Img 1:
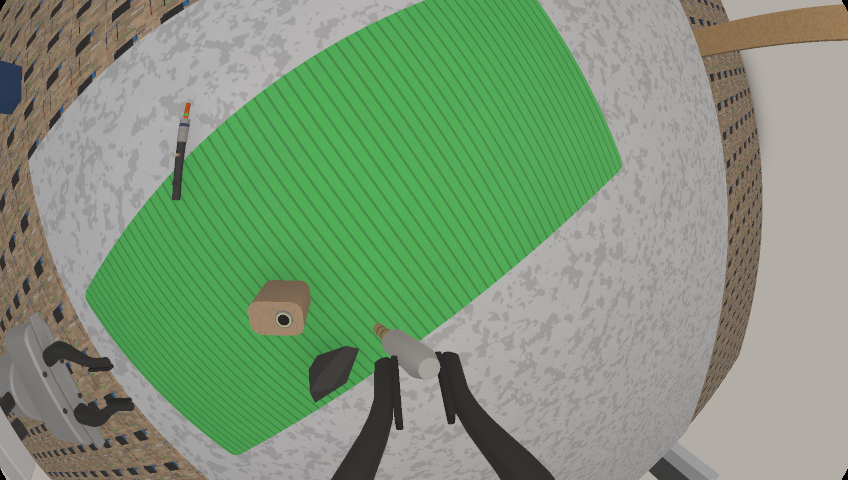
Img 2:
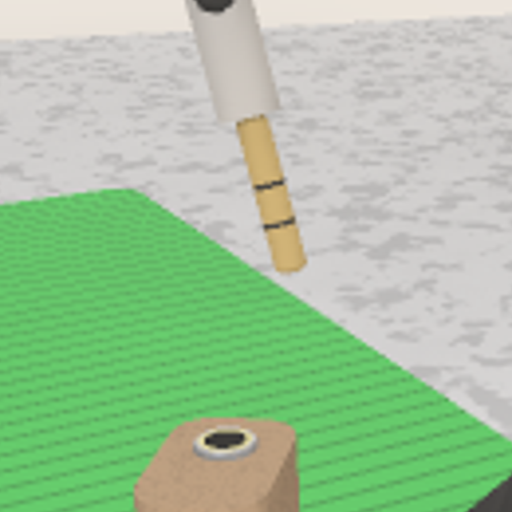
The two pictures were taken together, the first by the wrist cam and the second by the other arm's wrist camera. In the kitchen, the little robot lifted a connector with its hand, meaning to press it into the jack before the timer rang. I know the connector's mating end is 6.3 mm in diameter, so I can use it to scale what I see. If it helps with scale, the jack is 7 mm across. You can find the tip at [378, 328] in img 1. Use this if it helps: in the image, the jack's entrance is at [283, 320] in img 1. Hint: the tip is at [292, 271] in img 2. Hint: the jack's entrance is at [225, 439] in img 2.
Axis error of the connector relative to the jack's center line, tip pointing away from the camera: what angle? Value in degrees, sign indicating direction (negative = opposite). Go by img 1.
16
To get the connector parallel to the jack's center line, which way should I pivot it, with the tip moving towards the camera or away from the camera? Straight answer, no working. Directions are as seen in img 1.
Towards
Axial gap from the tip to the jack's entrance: 11 mm
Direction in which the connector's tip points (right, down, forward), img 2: [0.23, 0.94, 0.25]
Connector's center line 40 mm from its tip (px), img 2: [236, 63]
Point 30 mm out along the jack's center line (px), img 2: [212, 264]
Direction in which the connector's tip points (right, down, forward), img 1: [-0.39, 0.07, 0.92]
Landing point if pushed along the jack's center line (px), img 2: [295, 325]
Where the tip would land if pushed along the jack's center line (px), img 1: [376, 319]
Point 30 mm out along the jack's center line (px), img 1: [272, 347]
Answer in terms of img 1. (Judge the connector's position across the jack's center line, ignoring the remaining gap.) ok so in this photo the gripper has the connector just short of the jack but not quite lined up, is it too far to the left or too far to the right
too far to the right
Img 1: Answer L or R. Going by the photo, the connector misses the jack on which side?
R
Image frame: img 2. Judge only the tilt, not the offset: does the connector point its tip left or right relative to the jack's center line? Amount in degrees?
Right, 12°
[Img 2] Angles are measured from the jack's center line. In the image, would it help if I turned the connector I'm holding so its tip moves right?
No
